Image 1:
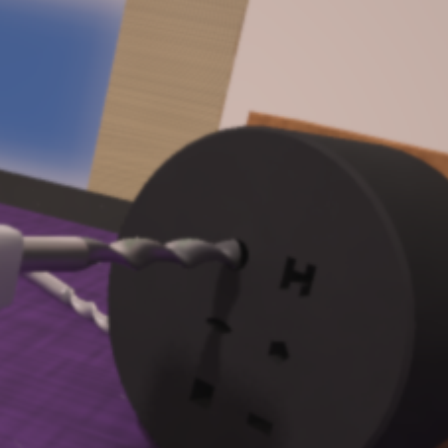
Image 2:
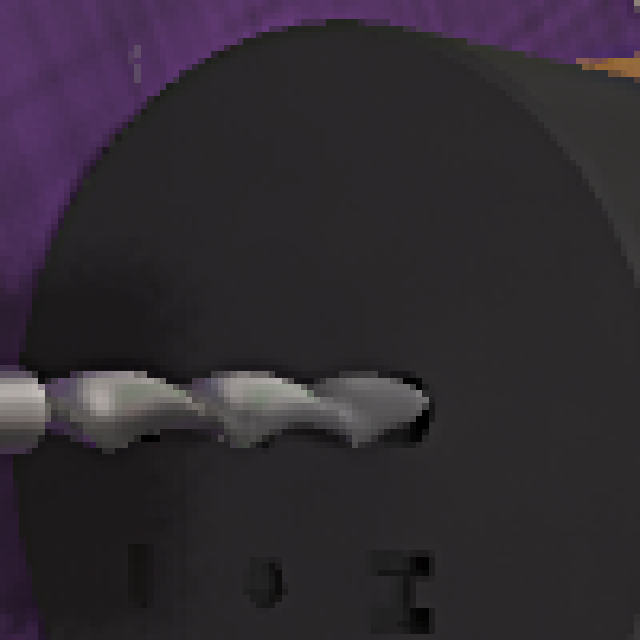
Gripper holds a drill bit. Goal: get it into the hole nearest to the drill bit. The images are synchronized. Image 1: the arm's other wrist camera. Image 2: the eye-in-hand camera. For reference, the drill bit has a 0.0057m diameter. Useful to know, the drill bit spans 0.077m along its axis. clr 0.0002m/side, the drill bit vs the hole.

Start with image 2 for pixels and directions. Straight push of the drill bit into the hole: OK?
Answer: Yes. It's lined up and straight, so slide it straight in.
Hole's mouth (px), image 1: (235, 255)
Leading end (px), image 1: (234, 254)
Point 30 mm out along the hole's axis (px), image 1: (131, 255)
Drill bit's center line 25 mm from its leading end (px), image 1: (149, 254)
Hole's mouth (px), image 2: (401, 411)
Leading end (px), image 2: (401, 409)
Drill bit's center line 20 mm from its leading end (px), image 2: (241, 410)
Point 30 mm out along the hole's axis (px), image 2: (150, 411)
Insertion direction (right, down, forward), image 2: [0.73, 0.00, 0.68]
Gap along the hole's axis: 0 mm
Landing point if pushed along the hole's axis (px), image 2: (402, 409)
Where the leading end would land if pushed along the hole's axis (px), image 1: (235, 254)
